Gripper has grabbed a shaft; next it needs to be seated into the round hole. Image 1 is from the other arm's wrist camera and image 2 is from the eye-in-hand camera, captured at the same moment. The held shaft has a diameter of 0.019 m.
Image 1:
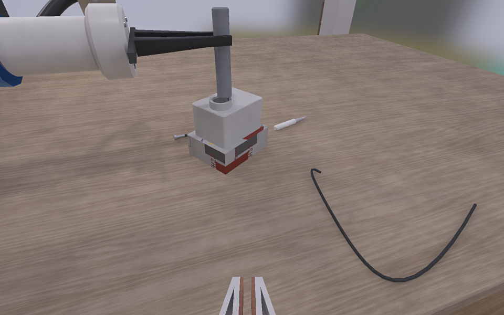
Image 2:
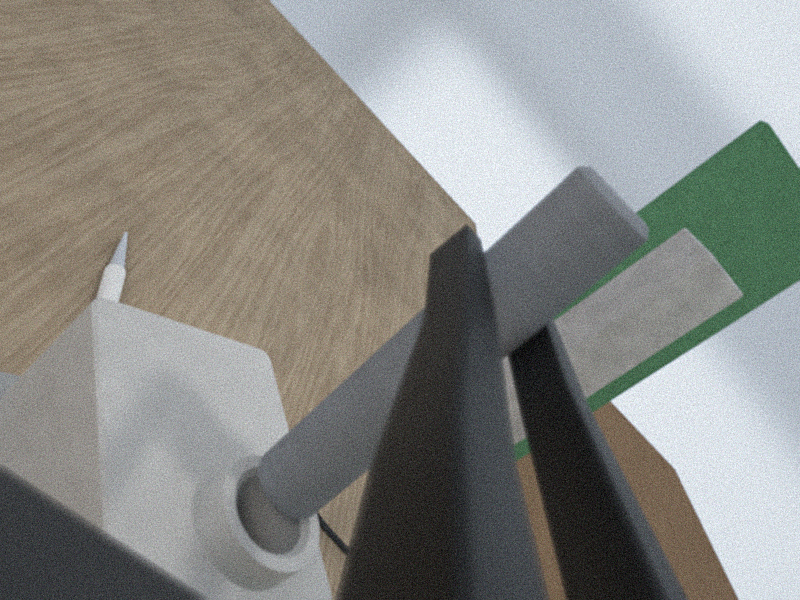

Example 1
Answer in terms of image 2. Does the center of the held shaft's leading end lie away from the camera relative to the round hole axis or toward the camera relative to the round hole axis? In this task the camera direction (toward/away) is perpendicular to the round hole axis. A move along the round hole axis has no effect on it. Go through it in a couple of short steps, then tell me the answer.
Image 2: tip at [286, 486], round hole at [274, 510]
Image 1: tip at [224, 96], round hole at [220, 99]
Let g be the gap along the axis, d the offset away from image 2's camera, and s the offset downward in image 2
s ≈ -3.0 mm
In image 2 it looks 5.5 mm out along the axis: 0.77 g + 0.64 d + 0.01 s = 5.5
In image 1 it looks 5.7 mm across the axis (right is positive): 0.96 d - 0.27 s = 5.7
Solving: g = 2.9 mm, d = 5.1 mm
So: away
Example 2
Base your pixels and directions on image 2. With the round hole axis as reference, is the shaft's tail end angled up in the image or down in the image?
up
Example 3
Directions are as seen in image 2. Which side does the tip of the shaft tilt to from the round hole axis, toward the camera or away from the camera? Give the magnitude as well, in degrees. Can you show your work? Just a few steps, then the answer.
If it were straight, the shaft would be seen about 52° from end-on
It's seen about 50° from end-on
Its tail end leans 52 - 50 = 2° toward the camera, so its tip points away from the camera
So: away, 2 degrees
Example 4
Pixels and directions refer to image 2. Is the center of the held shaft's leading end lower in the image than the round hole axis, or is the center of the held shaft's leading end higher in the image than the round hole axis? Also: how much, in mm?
higher, 3.0 mm
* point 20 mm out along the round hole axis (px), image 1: [219, 84]
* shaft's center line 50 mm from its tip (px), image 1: [222, 56]
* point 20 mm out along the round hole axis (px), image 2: [332, 468]
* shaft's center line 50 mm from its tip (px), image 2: [428, 362]
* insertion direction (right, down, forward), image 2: [-0.73, 0.60, 0.34]
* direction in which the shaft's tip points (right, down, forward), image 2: [-0.68, 0.64, 0.36]
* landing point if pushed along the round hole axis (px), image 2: [278, 491]
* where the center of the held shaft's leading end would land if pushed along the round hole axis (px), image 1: [224, 98]
